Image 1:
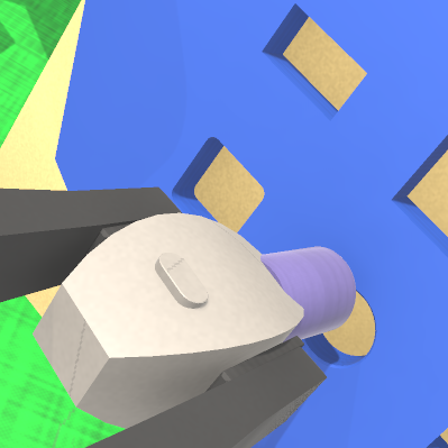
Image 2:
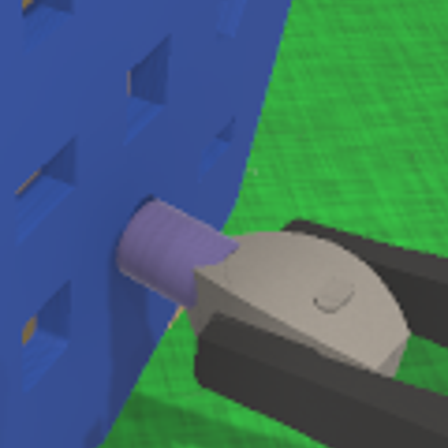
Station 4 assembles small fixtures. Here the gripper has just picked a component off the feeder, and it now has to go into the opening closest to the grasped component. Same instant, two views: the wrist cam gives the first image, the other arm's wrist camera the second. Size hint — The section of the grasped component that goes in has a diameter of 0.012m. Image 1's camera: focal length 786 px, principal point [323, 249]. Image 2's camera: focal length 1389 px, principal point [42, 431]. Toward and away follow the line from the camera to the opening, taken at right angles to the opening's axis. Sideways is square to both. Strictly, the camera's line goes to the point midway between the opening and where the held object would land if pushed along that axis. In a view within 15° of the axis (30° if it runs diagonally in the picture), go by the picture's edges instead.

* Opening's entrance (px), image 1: [335, 325]
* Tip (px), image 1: [322, 288]
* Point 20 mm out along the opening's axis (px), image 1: [260, 362]
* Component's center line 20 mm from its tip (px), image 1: [223, 310]
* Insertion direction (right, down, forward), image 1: [0.47, -0.15, 0.87]
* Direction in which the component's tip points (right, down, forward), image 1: [0.59, -0.09, 0.80]
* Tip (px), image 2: [139, 235]
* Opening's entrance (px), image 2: [138, 235]
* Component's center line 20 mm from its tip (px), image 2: [252, 298]
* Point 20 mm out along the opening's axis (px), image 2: [258, 278]
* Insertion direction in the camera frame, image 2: [-0.86, -0.37, 0.36]
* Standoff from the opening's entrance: 2.4 mm
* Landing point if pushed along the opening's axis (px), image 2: [125, 230]
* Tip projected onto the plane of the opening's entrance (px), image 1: [330, 285]
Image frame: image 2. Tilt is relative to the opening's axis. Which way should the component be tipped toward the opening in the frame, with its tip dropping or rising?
dropping
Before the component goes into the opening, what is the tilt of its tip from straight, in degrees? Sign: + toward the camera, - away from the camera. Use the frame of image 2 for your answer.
-3.5°
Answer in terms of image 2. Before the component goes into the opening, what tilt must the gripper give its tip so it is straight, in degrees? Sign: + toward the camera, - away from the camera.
+3.5°
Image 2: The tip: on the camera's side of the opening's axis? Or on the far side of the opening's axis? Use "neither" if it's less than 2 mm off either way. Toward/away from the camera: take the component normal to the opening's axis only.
Camera's side
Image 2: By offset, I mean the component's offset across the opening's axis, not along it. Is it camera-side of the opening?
Yes.
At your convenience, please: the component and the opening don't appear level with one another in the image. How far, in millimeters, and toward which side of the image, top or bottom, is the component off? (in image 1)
Toward the top, 5.5 mm
